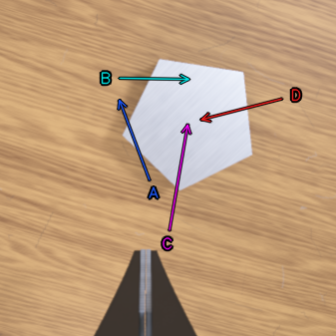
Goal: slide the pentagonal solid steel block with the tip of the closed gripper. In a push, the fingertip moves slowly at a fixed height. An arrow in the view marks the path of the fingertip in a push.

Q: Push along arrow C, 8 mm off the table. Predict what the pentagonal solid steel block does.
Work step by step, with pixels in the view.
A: The push goes from [169, 230] to [187, 124].
In the view, it goes mostly up.
The center of mass is at [189, 122].
The push's line passes through the center of mass.
Pushing up, through the center of mass, slides it with almost no turn.
Answer: It slides along with almost no turn.
